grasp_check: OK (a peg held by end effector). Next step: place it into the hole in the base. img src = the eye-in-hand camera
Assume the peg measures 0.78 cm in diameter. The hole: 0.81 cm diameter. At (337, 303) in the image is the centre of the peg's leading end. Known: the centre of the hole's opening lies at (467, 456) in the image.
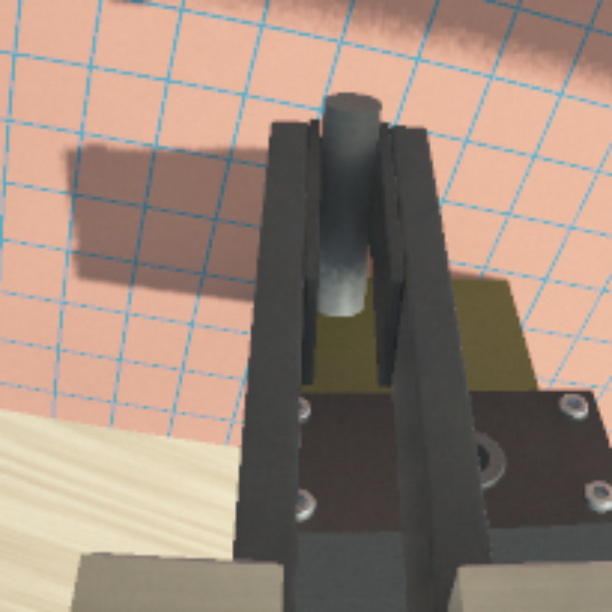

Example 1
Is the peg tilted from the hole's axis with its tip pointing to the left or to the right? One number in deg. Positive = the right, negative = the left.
1

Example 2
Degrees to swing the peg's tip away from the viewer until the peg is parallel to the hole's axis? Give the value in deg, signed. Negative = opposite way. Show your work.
If it were straight, the peg would be seen about 50° from end-on
It's seen about 59° from end-on
Its rear end leans 59 - 50 = 9° away from the viewer, so its tip points toward the viewer
So: 9

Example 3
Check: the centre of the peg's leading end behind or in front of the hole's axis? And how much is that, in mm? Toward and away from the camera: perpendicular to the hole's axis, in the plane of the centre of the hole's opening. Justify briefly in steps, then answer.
Tip at (337, 303), hole at (467, 456)
Gap along the axis ≈ 36.9 mm
Pushed straight in, it lands at (327, 462)
Its miss has a component of 25.7 px toward the viewer
Scale that way ≈ 4.27 px/mm
Offset = 25.7 / 4.27 = 6.0 mm
So: in front, 6.0 mm
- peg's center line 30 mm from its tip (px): (352, 113)
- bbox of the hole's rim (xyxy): [445, 440, 489, 474]
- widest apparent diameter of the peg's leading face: 52 px
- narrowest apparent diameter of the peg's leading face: 27 px
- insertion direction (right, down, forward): [-0.05, 0.77, 0.63]
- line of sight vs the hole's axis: 41°
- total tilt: 9°
